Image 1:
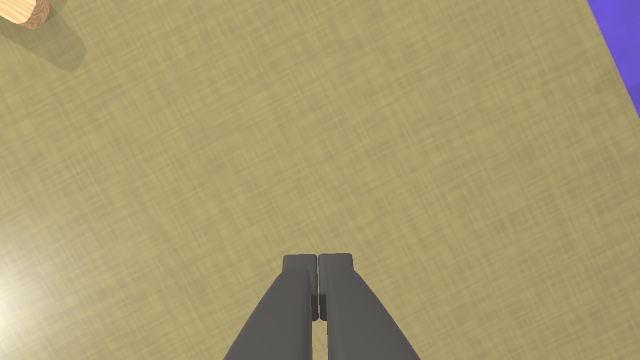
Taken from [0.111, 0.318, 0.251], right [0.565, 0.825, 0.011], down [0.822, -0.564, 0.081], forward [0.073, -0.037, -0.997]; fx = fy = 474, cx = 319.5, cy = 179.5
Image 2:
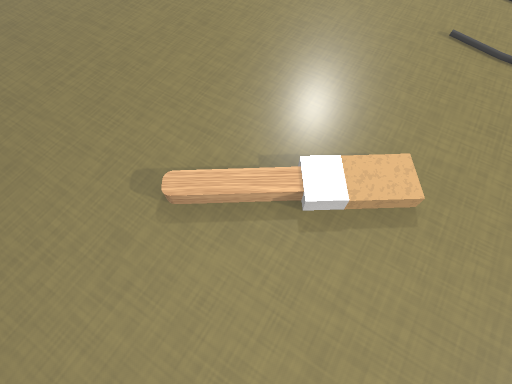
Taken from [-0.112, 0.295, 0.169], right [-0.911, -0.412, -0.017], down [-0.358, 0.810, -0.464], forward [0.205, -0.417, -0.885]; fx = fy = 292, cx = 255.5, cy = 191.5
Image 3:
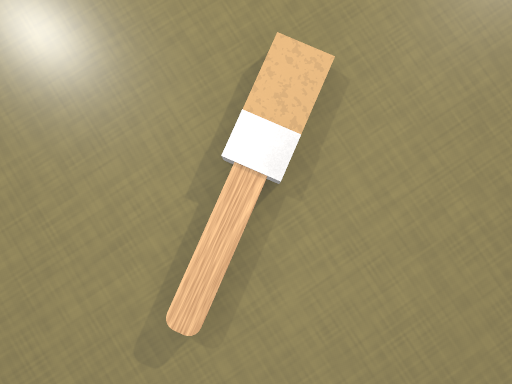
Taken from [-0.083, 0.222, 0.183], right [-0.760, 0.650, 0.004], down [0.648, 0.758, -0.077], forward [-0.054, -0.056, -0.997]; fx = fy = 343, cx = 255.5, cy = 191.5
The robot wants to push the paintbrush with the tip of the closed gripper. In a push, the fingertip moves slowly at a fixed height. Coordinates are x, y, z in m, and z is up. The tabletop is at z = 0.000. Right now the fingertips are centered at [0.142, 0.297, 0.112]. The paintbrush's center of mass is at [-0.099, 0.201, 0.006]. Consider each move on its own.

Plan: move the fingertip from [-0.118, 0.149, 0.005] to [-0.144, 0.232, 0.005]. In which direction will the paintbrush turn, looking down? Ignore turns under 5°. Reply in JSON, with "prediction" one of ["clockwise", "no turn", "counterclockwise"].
{"prediction": "clockwise"}

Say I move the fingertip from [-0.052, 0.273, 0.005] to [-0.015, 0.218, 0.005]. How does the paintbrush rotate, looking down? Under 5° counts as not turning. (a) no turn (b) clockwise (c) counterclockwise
b

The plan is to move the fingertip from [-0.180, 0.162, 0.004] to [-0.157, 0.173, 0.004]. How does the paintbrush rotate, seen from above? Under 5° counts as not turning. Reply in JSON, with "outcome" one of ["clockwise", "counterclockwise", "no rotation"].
{"outcome": "no rotation"}

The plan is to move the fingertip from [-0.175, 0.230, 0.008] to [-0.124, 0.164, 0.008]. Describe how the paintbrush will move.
It slides, and turns counterclockwise by about 30° (seen from above).
